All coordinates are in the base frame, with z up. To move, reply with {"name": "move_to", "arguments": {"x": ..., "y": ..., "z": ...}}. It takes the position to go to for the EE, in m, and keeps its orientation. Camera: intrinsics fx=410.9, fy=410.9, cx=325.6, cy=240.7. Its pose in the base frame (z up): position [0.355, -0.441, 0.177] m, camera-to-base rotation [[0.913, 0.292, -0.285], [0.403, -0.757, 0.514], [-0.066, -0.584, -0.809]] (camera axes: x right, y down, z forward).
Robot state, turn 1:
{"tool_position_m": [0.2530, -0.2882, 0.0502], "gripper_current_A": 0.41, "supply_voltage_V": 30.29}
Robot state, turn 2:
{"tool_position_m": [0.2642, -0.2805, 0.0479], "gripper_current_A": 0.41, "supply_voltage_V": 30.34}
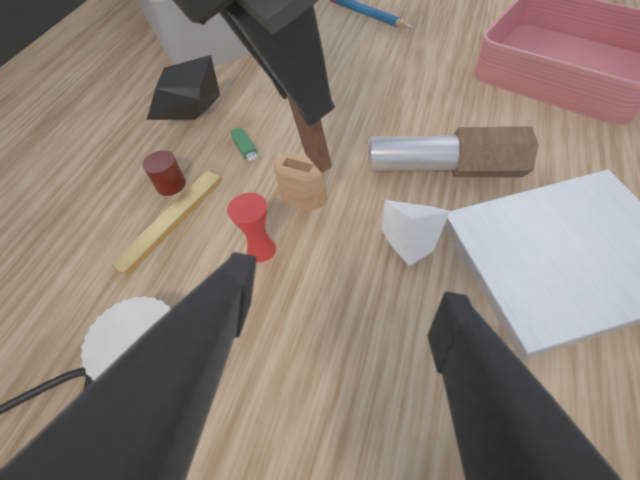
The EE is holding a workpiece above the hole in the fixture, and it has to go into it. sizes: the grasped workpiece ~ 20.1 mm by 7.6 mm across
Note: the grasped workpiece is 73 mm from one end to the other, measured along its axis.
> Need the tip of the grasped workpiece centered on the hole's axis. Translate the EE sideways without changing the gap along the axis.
{"name": "move_to", "arguments": {"x": 0.2449, "y": -0.2743, "z": 0.0479}}
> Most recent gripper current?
0.41 A
